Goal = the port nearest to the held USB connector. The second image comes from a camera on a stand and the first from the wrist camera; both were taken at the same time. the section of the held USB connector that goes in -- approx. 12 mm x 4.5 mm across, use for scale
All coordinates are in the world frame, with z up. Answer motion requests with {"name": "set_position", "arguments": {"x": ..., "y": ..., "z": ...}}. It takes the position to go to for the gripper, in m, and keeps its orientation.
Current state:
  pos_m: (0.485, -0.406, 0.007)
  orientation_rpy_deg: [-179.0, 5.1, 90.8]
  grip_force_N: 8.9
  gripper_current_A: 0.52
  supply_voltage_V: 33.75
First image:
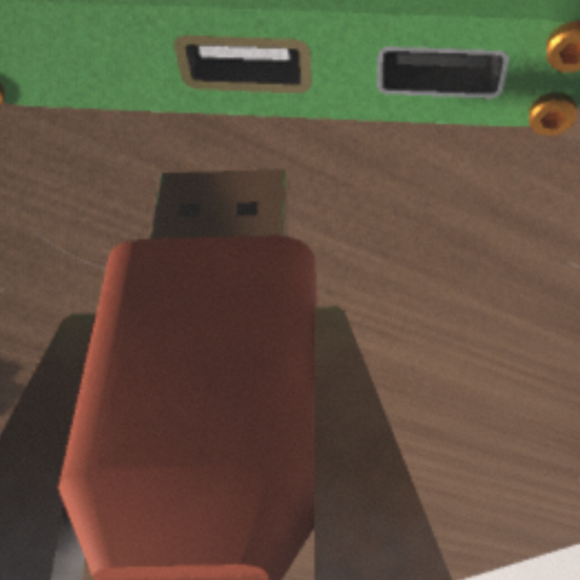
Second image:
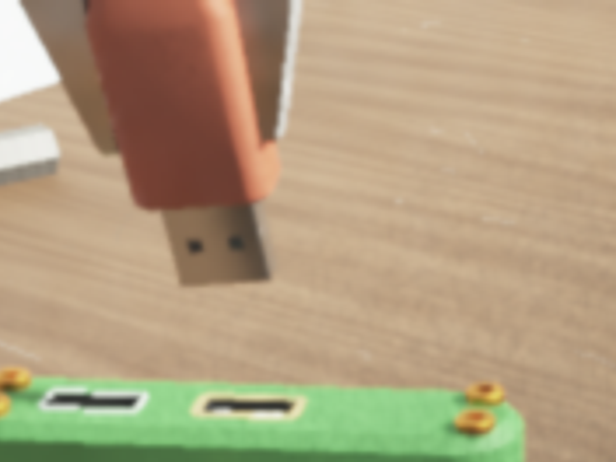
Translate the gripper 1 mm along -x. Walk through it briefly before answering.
Now at (0.485, -0.406, 0.007)
Move by (-0.001, 0.000, 0.000)
x: 0.485 - 0.001 = 0.484
y: -0.406 + 0.000 = -0.406
z: 0.007 + 0.000 = 0.007
Final answer: {"name": "set_position", "arguments": {"x": 0.484, "y": -0.406, "z": 0.007}}

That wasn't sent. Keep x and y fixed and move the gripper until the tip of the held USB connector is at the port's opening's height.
{"name": "set_position", "arguments": {"x": 0.485, "y": -0.406, "z": -0.011}}
